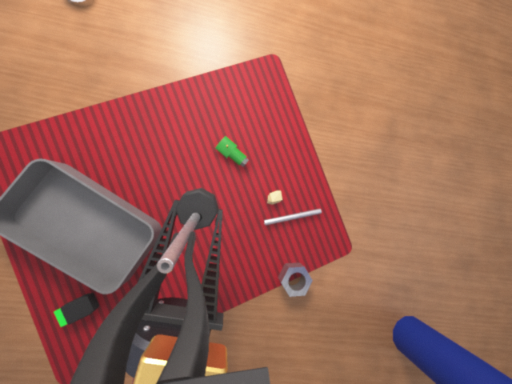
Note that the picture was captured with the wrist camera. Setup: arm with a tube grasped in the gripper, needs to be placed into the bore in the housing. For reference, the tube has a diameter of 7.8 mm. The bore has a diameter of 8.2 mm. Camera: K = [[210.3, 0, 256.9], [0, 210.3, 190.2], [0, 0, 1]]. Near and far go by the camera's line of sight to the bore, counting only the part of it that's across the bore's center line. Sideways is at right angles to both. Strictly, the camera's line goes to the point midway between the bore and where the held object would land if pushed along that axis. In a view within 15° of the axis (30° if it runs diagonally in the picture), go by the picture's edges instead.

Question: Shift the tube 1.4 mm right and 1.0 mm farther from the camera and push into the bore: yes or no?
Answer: Yes. It's already straight, so go ahead.
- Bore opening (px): (197, 217)
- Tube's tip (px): (195, 217)
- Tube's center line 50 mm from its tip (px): (182, 238)
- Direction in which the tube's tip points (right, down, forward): [-0.11, -0.16, 0.98]
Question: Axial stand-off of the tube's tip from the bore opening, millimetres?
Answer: Hard to tell from this far: roughly 0 to 17 mm. A closer look would settle it.
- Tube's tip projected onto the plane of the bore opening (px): (196, 216)
